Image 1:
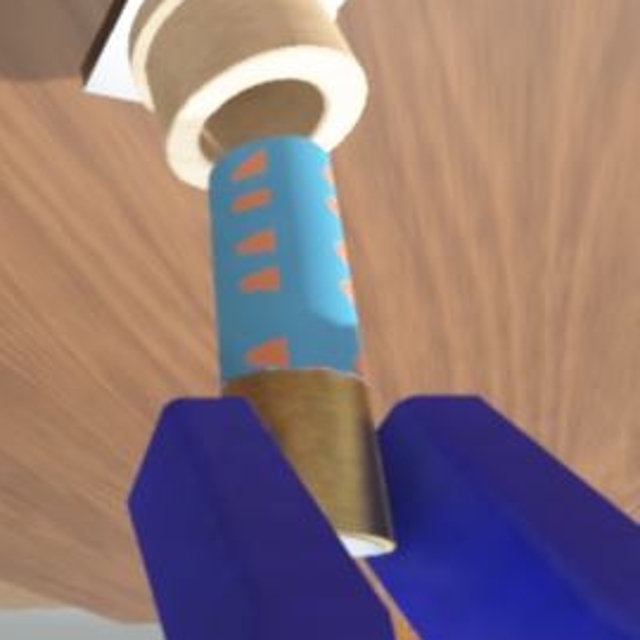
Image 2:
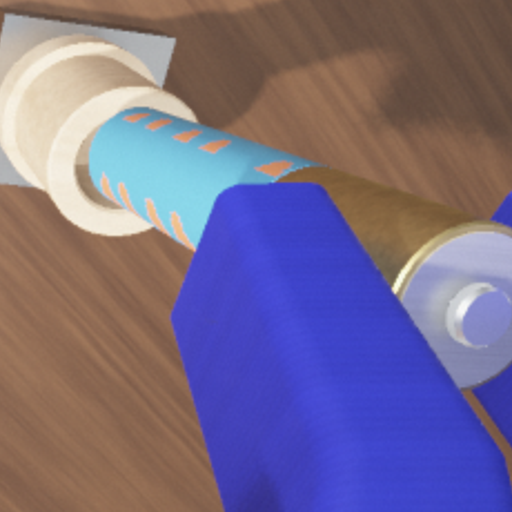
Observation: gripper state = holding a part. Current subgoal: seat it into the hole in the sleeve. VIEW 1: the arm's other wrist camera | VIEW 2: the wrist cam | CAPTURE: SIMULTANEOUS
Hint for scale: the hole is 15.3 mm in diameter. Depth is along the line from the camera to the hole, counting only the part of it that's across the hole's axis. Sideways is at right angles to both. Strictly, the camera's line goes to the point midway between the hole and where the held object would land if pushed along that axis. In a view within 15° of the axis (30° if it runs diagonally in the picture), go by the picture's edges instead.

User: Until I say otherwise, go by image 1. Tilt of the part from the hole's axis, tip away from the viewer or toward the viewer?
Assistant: toward

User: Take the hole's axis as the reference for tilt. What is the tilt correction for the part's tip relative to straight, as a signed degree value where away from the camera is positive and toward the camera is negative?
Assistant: +2°

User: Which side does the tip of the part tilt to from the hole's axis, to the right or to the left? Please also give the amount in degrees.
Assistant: 9° right

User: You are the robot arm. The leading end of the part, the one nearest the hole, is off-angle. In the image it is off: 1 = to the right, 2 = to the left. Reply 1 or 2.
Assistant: 1

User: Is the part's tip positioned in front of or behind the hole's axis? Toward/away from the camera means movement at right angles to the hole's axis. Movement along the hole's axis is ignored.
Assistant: behind

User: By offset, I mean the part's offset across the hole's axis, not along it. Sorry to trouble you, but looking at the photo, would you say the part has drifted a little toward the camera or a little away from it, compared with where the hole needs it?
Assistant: away
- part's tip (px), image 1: [265, 171]
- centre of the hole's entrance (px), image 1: [260, 129]
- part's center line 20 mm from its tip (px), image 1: [279, 295]
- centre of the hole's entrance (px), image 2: [127, 164]
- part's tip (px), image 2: [134, 155]
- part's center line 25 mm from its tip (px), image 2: [253, 210]
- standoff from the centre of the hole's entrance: 4.6 mm
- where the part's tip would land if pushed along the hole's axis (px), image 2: [121, 143]
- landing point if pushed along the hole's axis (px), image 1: [256, 148]

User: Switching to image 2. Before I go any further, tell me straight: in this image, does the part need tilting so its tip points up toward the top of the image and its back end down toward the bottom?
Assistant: Yes

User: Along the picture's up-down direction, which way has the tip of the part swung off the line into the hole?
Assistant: Downward
